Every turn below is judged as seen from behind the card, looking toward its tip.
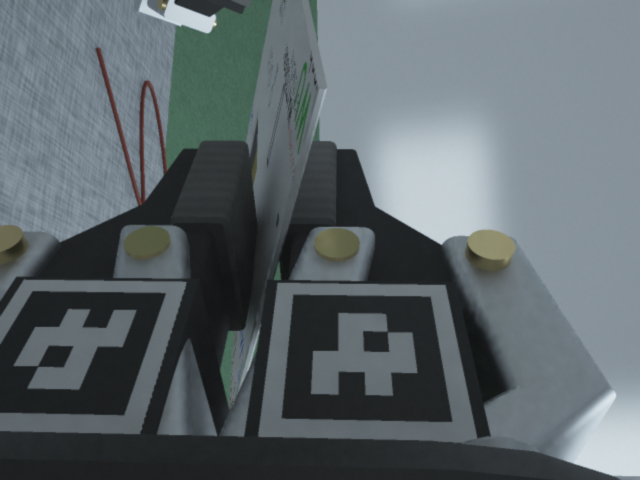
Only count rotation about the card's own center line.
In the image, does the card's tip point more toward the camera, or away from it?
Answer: Away

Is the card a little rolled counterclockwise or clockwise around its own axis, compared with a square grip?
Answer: Clockwise

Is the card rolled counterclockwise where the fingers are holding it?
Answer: No
